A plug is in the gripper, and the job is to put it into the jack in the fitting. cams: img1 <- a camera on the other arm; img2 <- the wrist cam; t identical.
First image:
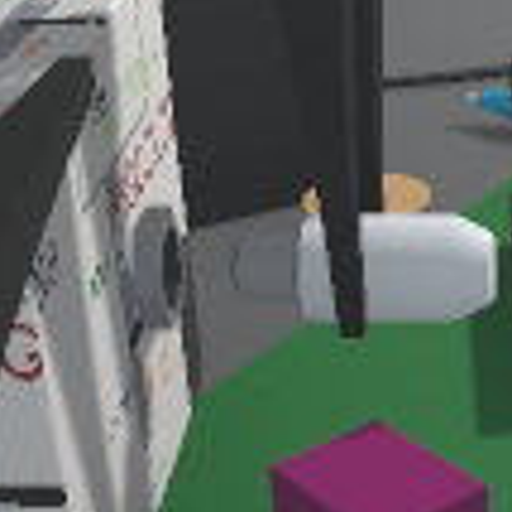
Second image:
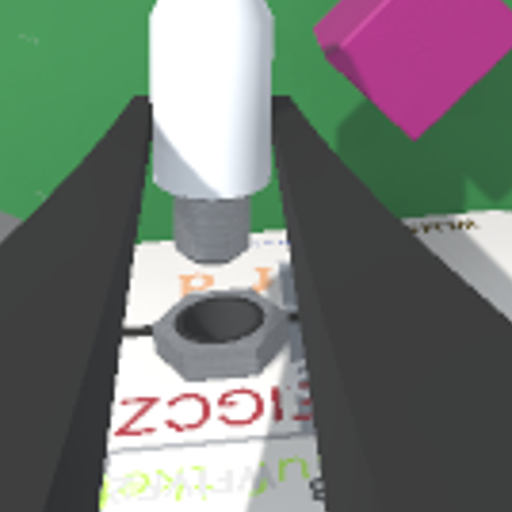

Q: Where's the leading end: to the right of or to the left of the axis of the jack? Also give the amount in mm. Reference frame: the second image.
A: 0 mm

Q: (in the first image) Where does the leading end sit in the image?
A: (236, 266)

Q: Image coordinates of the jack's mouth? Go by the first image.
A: (171, 268)

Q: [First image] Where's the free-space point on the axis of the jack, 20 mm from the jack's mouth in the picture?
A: (276, 265)

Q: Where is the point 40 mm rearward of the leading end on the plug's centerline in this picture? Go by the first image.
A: (450, 267)

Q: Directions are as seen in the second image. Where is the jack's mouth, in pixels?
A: (219, 319)

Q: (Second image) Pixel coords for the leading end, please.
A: (212, 253)

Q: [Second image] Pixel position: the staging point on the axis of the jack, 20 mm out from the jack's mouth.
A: (207, 212)

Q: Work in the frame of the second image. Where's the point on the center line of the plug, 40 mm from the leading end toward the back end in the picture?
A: (211, 22)

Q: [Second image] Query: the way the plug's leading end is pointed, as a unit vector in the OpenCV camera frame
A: [0.00, 0.96, 0.28]

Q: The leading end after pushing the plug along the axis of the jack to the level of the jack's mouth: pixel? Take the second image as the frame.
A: (219, 319)

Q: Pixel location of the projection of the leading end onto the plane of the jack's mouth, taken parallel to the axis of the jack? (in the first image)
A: (171, 268)
